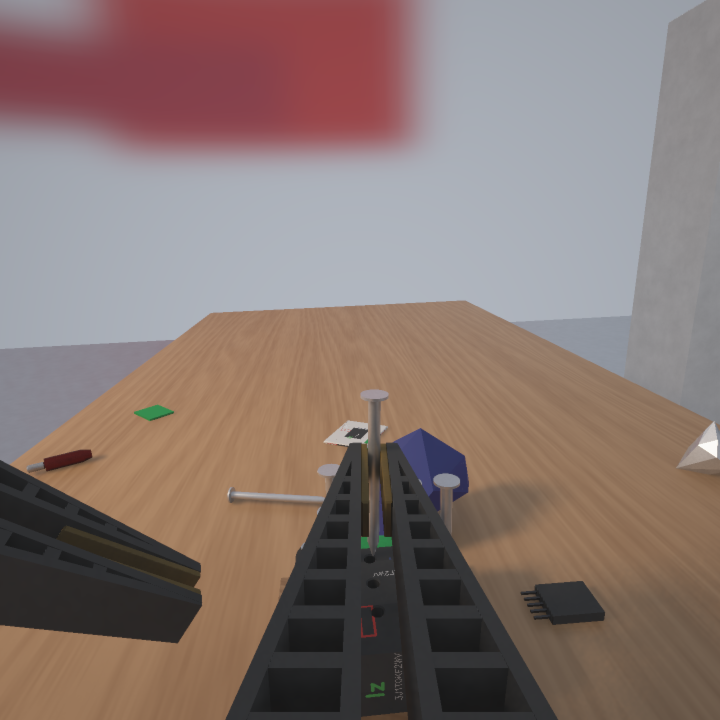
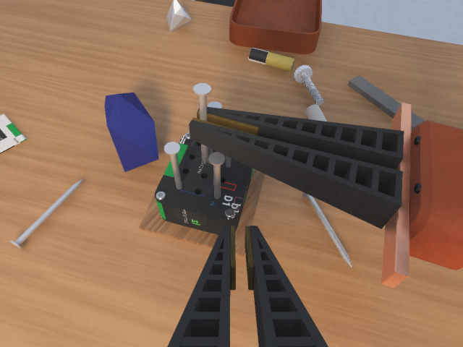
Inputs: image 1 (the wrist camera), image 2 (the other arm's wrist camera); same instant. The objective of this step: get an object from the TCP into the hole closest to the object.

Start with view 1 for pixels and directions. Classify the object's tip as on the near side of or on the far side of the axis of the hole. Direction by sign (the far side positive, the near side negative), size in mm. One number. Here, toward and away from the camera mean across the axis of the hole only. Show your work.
View 1: leading end at (373, 555), hole at (373, 583)
View 2: leading end at (205, 164), hole at (204, 175)
Let g be the gap along the axis, d the offset away from view 1's camera, and s the offset to the right in view 1
s ≈ 0.3 mm
In view 1 it looks 9.5 mm out along the axis: 0.75 g + 0.66 d = 9.5
In view 2 it looks 1.1 mm across the axis (right is positive): -0.9 d + 0.43 s = 1.1
Solving: g = 13.6 mm, d = -1.1 mm
Final answer: -1.1

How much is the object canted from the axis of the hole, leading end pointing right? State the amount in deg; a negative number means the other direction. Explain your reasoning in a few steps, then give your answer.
Leading end at (373, 555)
50 mm back along its center line: (374, 435)
If it were straight, that would be at (368, 435)
The difference has a component of 5.2 px right
At about 2.83 px/mm, that's 5.2 / 2.83 = 1.8 mm
Its back end leans asin(1.8 / 50) = 2° that way, so its leading end points left
Final answer: -2
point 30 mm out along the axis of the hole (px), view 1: (370, 516)
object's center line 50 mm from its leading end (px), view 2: (203, 110)
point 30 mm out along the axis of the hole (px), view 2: (202, 149)
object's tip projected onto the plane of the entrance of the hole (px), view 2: (205, 175)
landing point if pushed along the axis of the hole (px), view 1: (374, 584)

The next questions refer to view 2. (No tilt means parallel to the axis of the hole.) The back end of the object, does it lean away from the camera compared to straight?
Yes
